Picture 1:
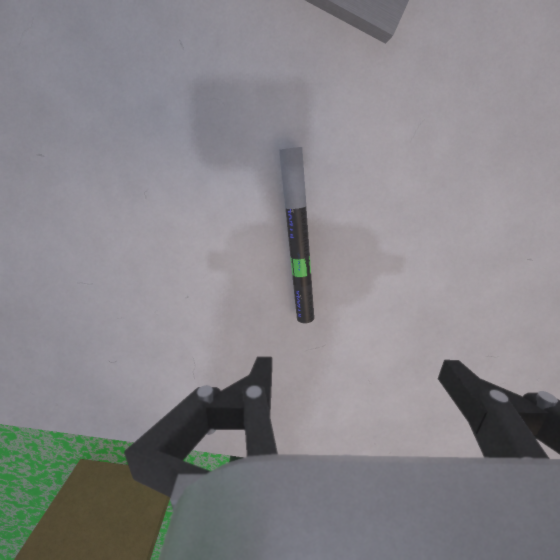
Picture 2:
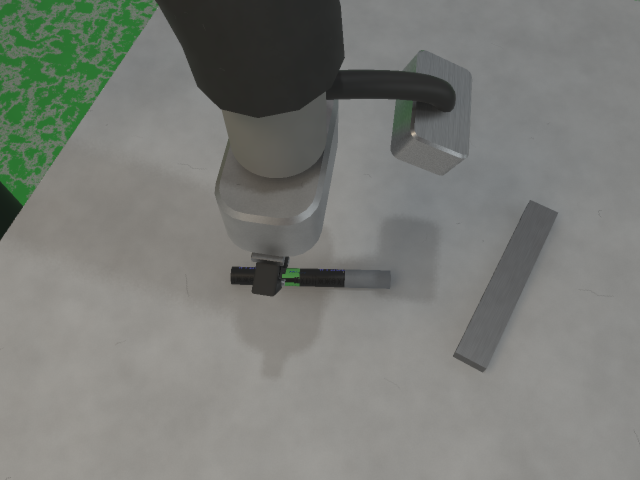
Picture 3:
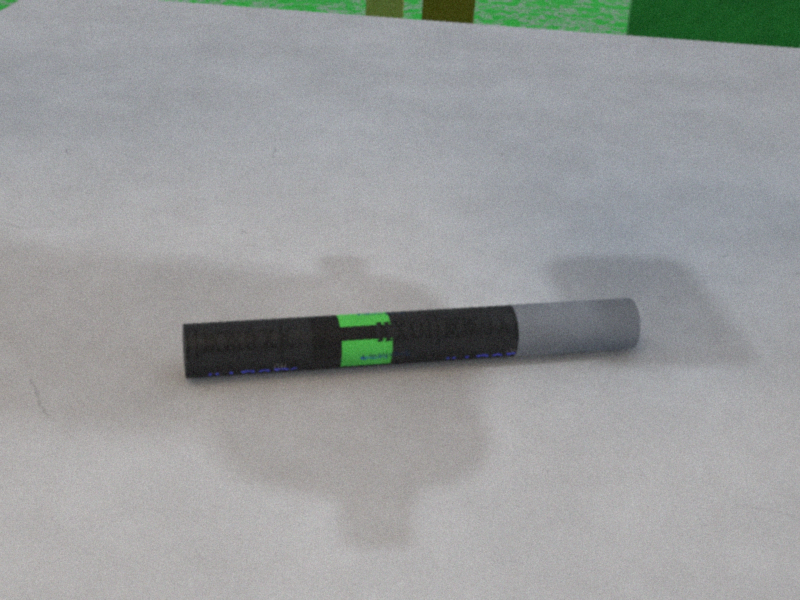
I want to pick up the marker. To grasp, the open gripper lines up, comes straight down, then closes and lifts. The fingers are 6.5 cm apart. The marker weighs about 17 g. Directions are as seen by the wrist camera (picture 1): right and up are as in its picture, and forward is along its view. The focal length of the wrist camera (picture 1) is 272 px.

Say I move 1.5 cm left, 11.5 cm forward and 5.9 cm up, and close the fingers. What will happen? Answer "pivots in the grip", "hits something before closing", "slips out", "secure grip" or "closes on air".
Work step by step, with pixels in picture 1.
Open fingertips: (257, 248) and (337, 250)
Their height above the table: 0.8 cm
Way in: clear.
The fingers overlap it by 0.8 cm from their tips.
Width at the pads: 1.6 cm
Once gripped, the pads press on it about 5° from head-on.
Weight: about 17 g
Center of mass: (299, 244), 0.5 cm horizontally from the middle of where it's gripped
The pads can hold that.
Answer: secure grip
